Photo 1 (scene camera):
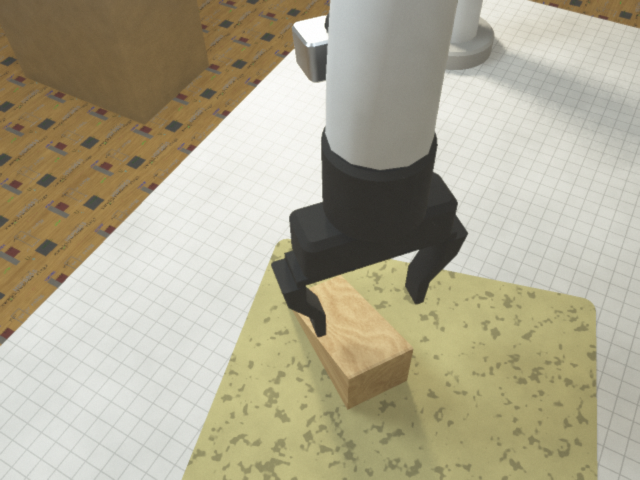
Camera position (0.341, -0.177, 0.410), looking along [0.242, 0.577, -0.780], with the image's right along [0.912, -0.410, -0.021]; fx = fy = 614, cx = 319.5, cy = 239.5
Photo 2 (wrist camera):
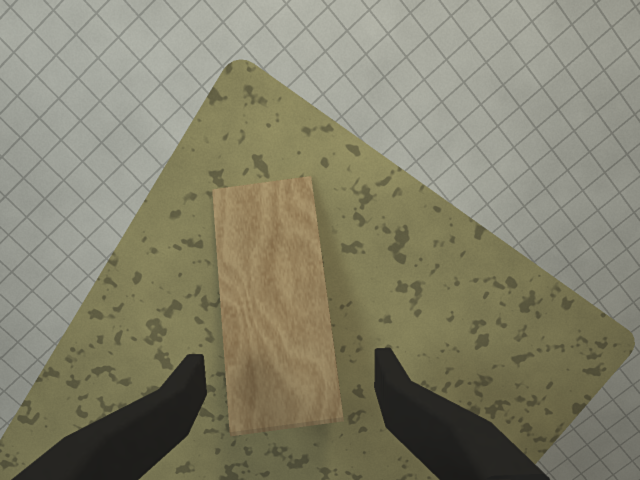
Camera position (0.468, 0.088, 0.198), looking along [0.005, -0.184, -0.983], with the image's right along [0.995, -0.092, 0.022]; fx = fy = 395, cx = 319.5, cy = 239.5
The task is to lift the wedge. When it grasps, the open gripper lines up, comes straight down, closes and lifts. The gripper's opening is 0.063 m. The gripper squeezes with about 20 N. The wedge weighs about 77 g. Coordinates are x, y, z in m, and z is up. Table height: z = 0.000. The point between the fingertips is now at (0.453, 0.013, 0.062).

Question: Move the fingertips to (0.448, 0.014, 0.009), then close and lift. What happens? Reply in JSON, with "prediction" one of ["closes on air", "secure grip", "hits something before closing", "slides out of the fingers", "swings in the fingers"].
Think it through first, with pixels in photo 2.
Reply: Open fingertips: (223, 321) and (348, 317)
Their height above the table: 0.009 m
Way in: clear.
The fingers overlap it by 0.029 m from their tips.
Width at the pads: 0.049 m
Once gripped, the pads press on it about 5° from head-on.
Weight: about 77 g
Center of mass: (280, 320), 0.002 m horizontally from the middle of where it's gripped
The pads can hold that.
Answer: {"prediction": "secure grip"}
